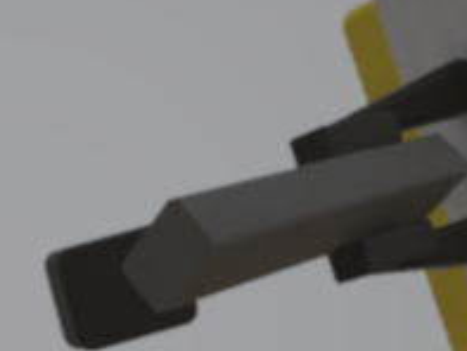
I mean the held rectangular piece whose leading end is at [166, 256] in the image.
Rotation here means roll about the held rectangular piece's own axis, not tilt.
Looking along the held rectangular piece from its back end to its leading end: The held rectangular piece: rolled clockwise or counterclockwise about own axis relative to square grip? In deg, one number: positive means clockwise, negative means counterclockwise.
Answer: 27

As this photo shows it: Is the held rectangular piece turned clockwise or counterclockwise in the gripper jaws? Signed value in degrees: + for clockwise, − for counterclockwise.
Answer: -27

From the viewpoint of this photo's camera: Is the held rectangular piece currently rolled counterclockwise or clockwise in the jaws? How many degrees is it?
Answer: Counterclockwise, 27 deg
